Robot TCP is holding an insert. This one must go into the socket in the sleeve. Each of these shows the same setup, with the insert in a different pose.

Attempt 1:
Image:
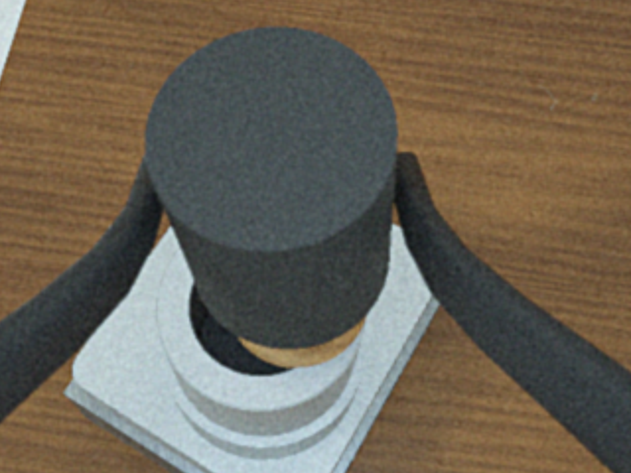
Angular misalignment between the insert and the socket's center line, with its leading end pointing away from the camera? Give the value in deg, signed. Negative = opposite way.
0.5
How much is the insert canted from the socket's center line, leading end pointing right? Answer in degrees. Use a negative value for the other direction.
4.0
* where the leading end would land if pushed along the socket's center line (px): (297, 305)
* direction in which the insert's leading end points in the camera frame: [0.07, 0.41, 0.91]

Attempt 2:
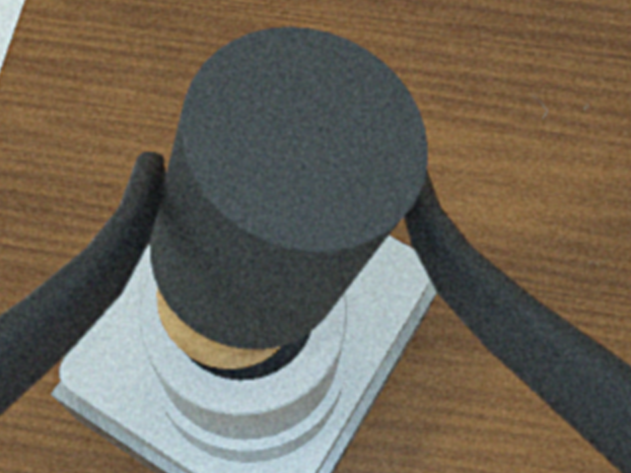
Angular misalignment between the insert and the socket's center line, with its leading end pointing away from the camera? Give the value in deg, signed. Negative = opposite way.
2.1
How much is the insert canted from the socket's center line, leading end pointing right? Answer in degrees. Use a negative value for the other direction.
-11.4
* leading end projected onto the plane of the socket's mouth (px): (228, 311)
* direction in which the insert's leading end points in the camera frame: [-0.20, 0.41, 0.89]

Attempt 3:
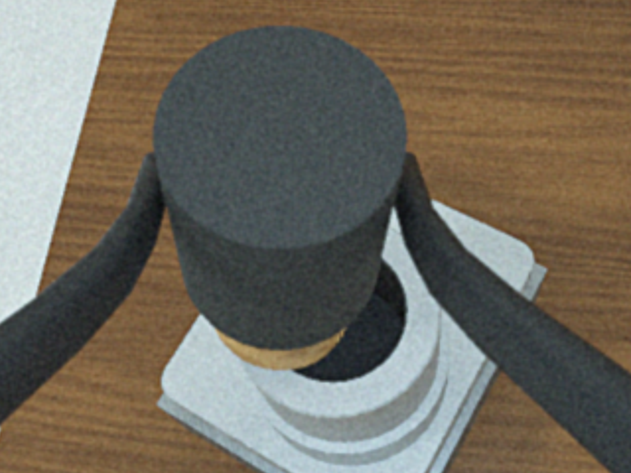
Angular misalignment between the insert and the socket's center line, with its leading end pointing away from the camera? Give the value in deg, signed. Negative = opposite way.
2.7
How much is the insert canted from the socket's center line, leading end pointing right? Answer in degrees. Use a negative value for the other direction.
-7.7
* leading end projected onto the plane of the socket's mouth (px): (282, 308)
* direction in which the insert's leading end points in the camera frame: [0.00, 0.42, 0.91]

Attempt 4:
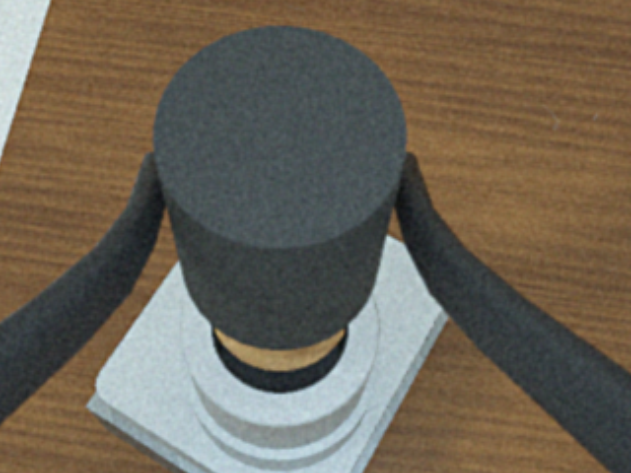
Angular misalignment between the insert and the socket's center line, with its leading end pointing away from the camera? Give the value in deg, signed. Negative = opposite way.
0.0
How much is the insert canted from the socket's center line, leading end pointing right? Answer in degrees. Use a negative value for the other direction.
0.0
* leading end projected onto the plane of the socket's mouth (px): (279, 324)
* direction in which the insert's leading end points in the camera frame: [0.00, 0.42, 0.91]

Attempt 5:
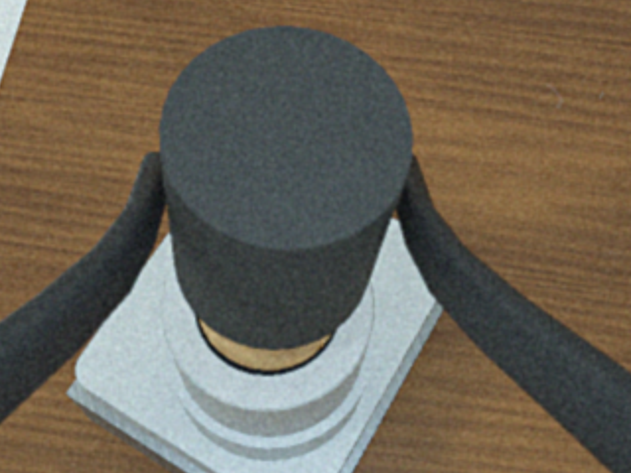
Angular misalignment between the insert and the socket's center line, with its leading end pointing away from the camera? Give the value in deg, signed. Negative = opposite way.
0.3
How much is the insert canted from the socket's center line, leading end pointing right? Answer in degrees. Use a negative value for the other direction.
-2.6
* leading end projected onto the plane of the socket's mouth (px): (268, 302)
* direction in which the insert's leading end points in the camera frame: [-0.05, 0.42, 0.91]

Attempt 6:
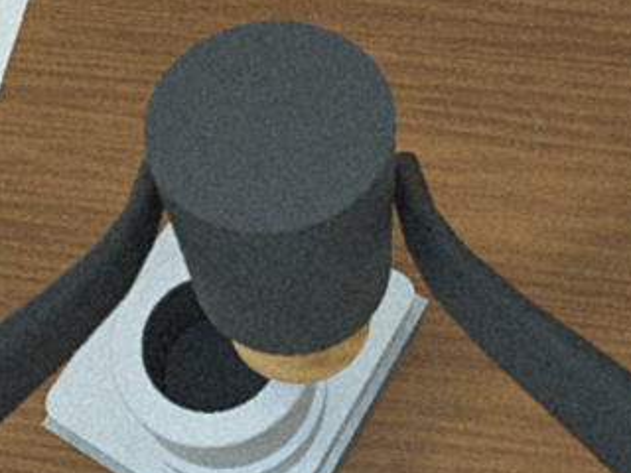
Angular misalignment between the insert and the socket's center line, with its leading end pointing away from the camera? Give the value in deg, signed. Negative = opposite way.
-3.9
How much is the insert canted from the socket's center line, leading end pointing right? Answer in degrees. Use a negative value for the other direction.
0.6
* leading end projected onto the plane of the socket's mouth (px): (301, 331)
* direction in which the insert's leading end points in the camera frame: [0.08, 0.48, 0.87]

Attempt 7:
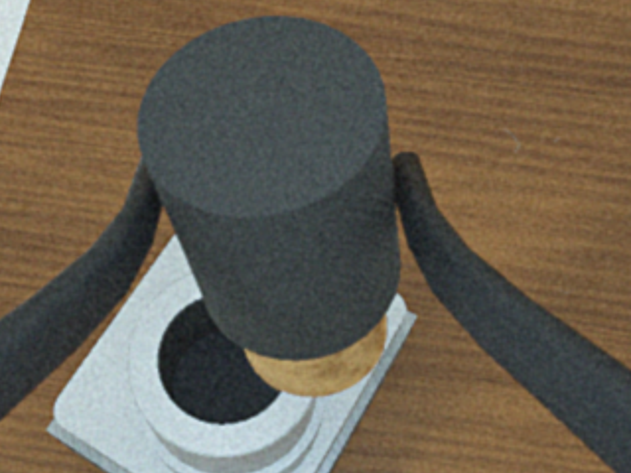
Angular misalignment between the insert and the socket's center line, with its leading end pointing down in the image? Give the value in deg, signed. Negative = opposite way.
7.5
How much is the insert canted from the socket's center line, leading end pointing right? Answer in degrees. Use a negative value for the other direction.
7.8
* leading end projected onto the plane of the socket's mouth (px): (311, 363)
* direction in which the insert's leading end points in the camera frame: [0.14, 0.53, 0.83]
